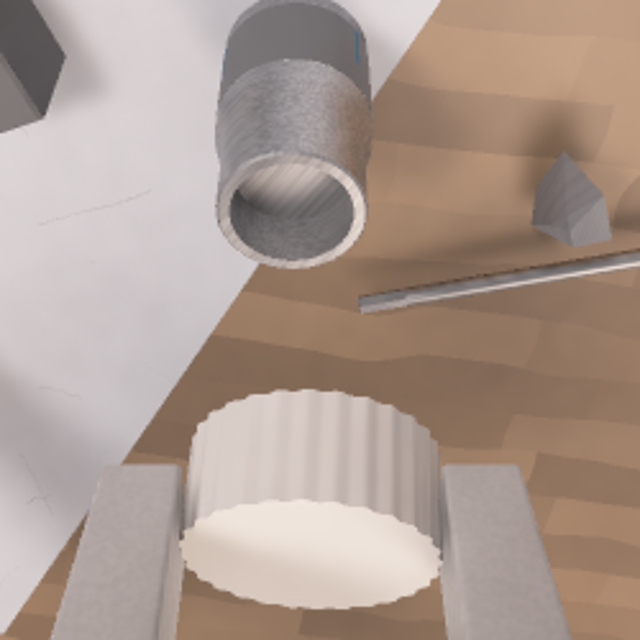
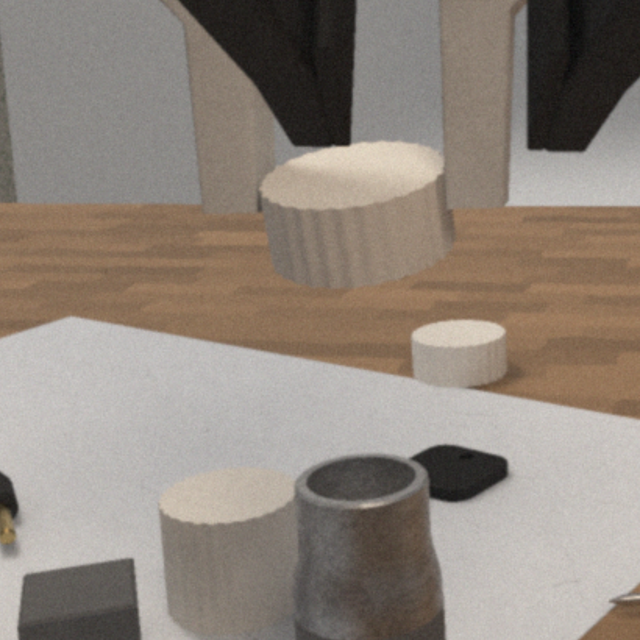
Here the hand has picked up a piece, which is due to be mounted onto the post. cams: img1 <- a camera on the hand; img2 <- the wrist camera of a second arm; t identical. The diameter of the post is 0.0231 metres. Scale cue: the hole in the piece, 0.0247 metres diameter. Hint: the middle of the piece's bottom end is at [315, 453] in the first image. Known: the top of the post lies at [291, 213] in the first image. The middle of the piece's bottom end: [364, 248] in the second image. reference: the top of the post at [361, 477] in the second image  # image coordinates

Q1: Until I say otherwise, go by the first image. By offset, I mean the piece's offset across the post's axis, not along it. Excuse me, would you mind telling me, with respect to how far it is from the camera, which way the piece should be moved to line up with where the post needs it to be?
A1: Nearer the camera
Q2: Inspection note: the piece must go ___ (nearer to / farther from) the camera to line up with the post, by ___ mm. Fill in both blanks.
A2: Nearer to, 3.7 mm
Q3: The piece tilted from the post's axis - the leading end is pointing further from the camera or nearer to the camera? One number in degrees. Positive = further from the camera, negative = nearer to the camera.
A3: -11
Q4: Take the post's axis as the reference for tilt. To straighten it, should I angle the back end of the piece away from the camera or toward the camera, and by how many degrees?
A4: Toward the camera, 11 degrees
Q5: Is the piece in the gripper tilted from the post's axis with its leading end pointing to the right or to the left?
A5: Right
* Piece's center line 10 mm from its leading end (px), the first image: [311, 532]
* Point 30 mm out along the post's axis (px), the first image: [287, 362]
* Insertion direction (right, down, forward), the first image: [0.00, -0.59, 0.81]
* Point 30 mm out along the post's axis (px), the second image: [350, 309]
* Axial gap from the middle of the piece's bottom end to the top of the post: 41.3 mm
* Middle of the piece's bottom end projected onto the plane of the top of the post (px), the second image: [378, 486]
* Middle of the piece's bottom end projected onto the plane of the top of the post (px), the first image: [316, 233]
